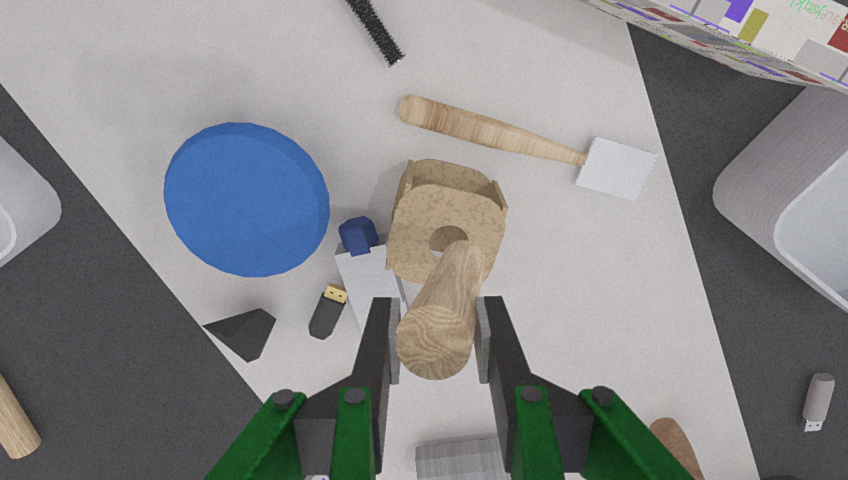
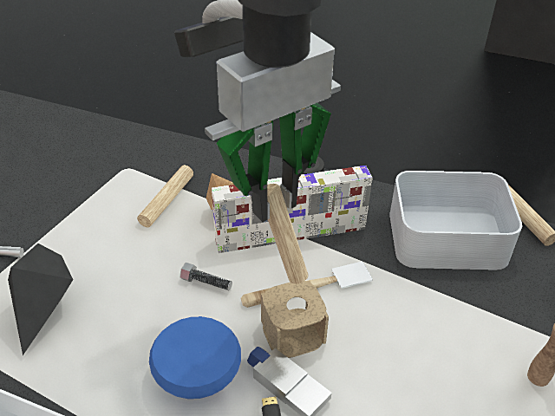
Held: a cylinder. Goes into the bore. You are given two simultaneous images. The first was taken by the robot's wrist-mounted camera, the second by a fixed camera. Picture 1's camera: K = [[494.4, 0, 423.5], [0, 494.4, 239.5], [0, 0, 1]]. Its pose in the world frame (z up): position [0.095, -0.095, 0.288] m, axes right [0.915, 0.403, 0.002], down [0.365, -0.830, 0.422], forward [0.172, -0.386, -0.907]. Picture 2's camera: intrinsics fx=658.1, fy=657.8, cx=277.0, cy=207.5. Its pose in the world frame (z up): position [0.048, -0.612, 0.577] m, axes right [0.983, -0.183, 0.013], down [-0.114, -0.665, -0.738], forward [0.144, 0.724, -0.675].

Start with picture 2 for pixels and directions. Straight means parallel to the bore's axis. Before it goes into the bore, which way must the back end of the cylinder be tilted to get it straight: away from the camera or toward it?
The back end must be tilted 7° toward the camera.

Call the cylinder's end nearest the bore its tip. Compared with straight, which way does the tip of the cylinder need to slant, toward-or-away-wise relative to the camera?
Away from the camera

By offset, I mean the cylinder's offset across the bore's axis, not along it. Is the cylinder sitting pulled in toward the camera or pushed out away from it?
Pushed out away from the camera, 8 mm.

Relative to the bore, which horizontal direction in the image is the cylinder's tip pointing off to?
Right

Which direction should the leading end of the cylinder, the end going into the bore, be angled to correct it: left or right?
left
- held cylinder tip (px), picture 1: (463, 261)
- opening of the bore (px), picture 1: (449, 244)
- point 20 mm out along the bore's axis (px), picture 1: (450, 261)
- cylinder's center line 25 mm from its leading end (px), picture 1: (458, 273)
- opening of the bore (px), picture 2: (297, 304)
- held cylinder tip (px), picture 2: (298, 277)
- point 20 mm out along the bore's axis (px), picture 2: (297, 291)
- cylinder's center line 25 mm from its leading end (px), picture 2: (292, 258)
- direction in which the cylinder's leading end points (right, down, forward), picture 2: [0.27, 0.80, 0.54]
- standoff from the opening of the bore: 33 mm
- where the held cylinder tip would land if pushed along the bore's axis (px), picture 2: (297, 298)
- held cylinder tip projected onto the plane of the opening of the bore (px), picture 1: (458, 233)
